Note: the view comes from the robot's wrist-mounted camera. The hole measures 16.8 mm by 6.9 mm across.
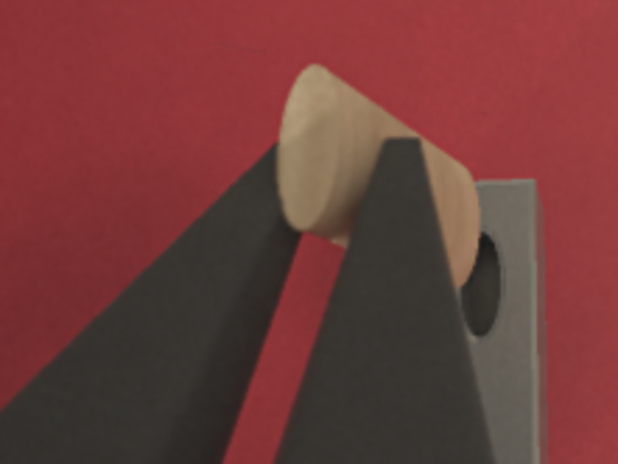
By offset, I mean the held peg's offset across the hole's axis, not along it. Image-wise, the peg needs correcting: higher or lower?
Lower
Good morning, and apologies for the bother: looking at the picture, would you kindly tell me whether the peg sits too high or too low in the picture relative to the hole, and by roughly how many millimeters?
Too high, by 3.3 mm
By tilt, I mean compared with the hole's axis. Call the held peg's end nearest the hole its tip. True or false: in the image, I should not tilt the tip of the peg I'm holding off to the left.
False
